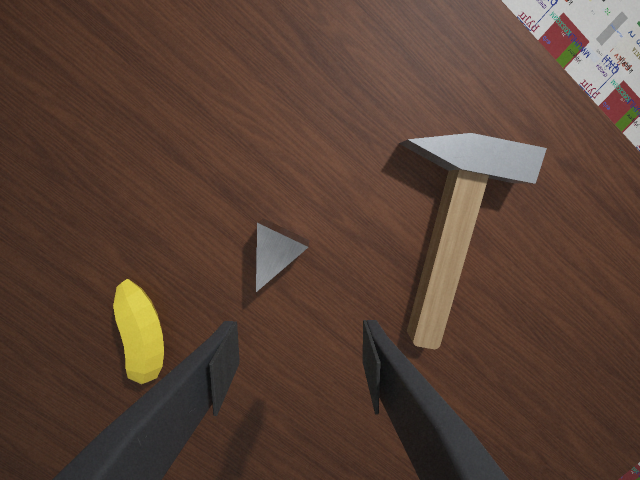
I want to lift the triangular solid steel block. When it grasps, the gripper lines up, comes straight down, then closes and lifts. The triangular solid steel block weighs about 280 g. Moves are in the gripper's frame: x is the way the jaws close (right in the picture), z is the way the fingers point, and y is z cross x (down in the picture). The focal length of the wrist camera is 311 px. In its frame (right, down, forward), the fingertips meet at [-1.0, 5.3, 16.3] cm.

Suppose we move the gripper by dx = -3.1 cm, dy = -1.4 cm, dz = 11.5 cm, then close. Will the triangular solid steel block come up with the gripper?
Yes

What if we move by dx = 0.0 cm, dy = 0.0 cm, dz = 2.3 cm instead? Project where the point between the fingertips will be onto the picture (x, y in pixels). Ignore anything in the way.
[303, 321]

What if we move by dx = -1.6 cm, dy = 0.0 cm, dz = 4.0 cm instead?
[279, 310]

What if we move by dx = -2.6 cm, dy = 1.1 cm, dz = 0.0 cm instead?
[252, 360]

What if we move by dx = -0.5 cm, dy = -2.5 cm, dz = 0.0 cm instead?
[288, 295]
